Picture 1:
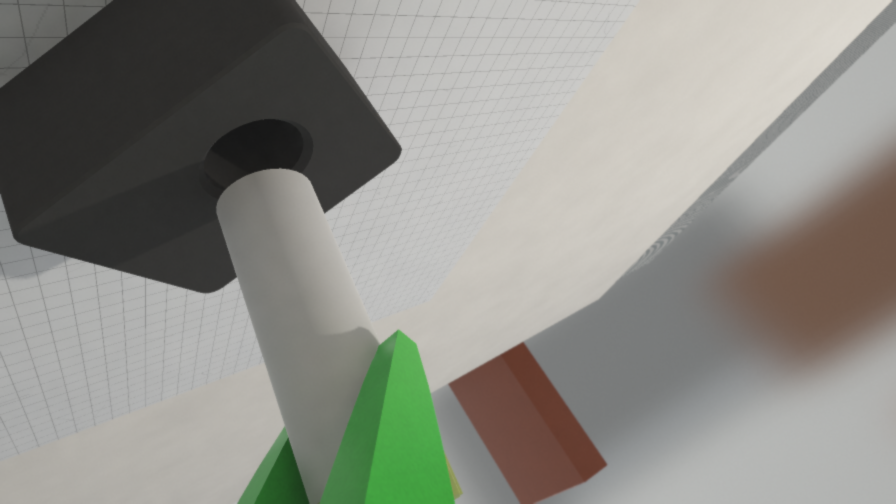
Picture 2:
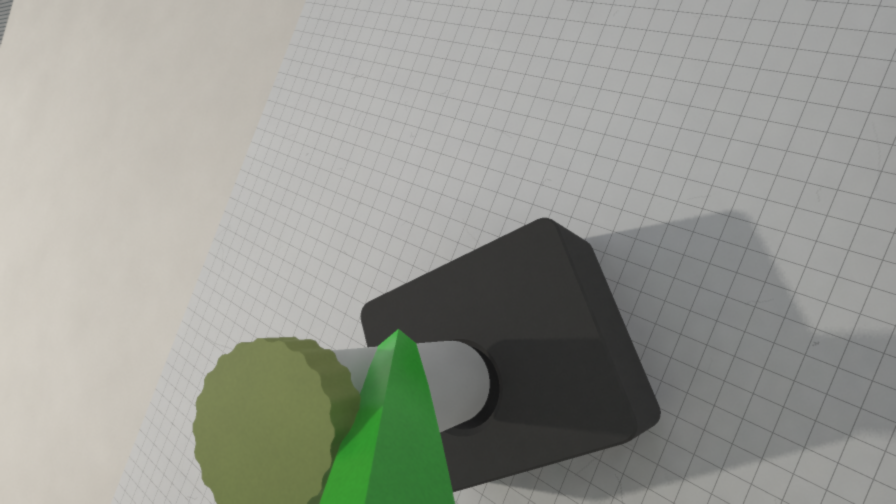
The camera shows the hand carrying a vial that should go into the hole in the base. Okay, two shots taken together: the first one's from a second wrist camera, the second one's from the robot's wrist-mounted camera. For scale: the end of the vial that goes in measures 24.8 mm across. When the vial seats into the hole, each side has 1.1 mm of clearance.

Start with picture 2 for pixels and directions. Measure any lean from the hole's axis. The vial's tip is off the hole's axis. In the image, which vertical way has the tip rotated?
Up
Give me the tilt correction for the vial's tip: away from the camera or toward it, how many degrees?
Toward the camera, 5.7°
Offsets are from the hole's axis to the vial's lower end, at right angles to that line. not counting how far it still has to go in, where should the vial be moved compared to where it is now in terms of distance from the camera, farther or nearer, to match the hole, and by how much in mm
farther, 3.2 mm
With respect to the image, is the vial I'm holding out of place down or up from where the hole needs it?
up
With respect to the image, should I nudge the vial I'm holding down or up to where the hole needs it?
down
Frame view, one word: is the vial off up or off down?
up
